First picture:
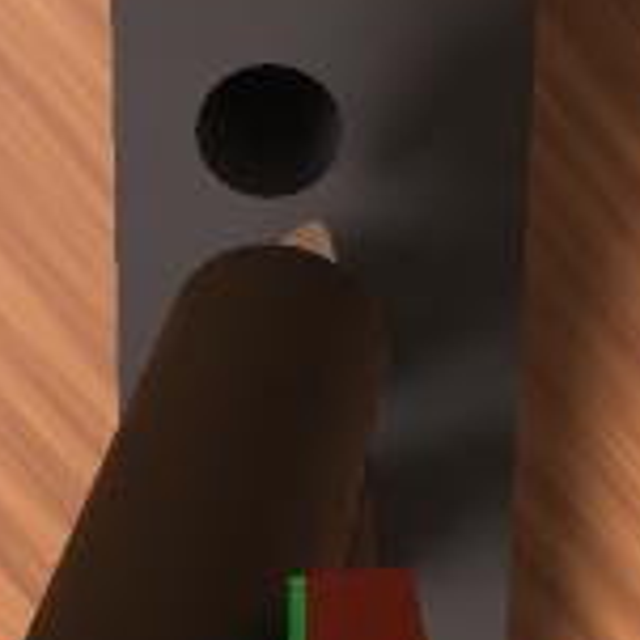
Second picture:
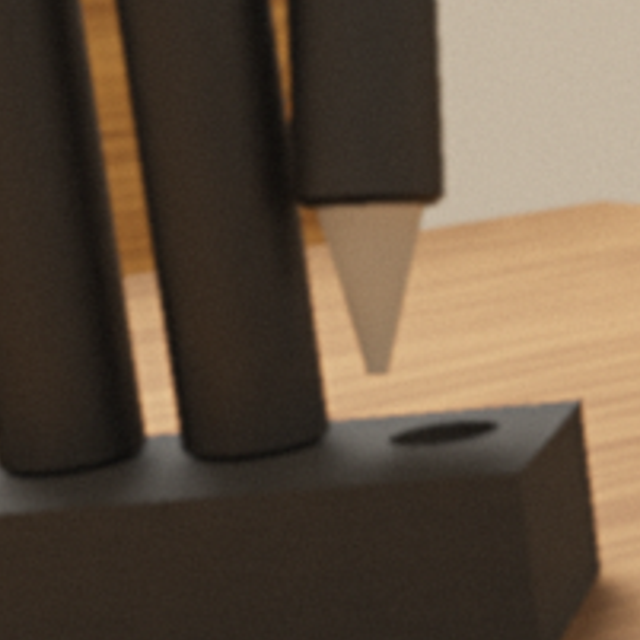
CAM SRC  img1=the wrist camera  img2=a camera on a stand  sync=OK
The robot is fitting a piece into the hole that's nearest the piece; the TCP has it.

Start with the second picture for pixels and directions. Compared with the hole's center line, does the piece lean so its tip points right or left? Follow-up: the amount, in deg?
5° left

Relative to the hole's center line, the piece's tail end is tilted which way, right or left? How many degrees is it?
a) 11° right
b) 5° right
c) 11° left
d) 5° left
b

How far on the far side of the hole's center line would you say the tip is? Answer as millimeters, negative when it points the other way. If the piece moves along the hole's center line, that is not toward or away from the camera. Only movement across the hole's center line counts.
-1.7

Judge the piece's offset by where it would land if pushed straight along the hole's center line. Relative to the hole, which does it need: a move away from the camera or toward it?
away

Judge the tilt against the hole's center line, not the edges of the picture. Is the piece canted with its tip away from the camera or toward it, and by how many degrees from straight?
Tip toward the camera, 8°
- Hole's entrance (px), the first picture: (269, 131)
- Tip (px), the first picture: (313, 234)
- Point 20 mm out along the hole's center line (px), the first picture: (267, 267)
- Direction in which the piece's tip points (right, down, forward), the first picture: [0.15, -0.28, 0.95]
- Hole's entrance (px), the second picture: (443, 432)
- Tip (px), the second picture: (377, 375)
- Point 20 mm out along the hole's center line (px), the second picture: (417, 225)
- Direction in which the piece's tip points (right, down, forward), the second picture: [0.04, 1.00, 0.01]
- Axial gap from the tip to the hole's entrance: 6.6 mm
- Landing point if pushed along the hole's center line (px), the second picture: (387, 444)
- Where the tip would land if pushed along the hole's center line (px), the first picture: (312, 190)

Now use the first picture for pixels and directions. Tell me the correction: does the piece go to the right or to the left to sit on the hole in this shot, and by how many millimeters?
To the left, 3.1 millimeters

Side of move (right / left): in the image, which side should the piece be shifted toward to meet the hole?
Left
